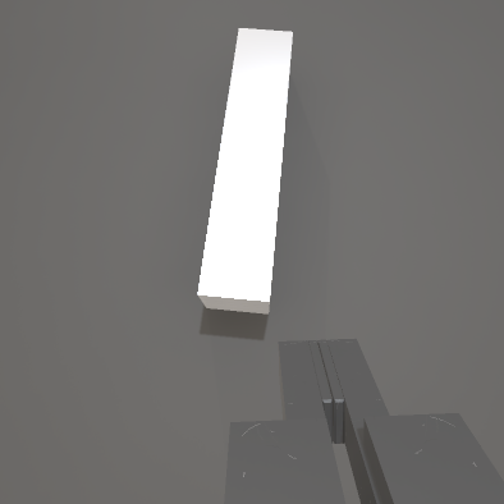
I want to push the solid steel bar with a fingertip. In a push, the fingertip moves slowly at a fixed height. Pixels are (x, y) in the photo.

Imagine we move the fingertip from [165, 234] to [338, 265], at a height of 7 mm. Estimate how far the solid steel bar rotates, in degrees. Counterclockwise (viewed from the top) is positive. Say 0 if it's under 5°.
48
